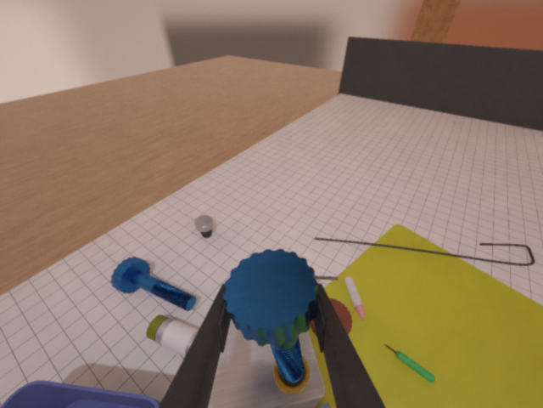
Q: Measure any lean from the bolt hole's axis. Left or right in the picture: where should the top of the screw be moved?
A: Right

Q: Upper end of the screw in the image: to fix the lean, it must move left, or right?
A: right

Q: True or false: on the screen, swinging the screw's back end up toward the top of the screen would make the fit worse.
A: True

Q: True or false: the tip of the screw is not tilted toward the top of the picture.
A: True
